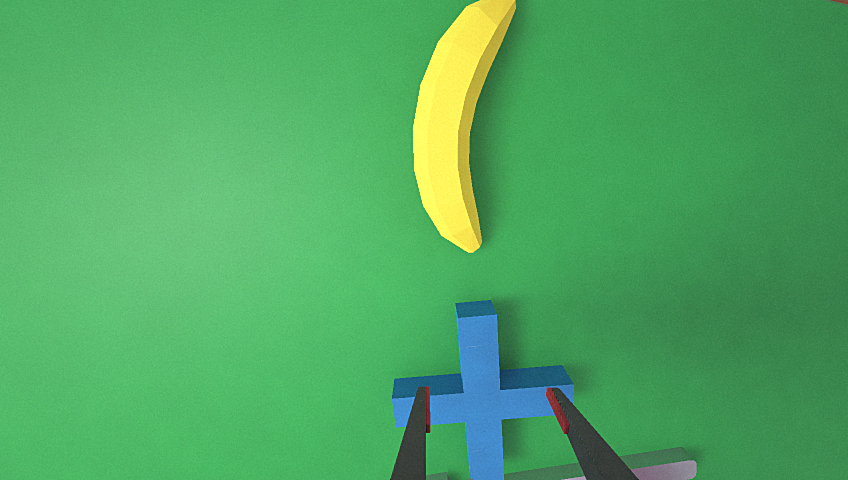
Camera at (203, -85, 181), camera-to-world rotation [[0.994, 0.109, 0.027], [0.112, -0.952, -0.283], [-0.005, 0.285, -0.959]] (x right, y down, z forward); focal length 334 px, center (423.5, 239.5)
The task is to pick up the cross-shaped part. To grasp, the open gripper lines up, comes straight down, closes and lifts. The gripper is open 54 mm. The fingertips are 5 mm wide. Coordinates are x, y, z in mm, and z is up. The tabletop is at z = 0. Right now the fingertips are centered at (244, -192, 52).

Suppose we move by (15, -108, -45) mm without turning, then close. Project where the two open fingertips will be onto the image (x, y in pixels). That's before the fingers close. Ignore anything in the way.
(432, 474) and (511, 475)

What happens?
The fingers miss it, and close on air.

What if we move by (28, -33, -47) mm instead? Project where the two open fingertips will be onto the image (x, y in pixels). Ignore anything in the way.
(467, 383) and (553, 384)

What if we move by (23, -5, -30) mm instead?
(469, 362) and (566, 363)
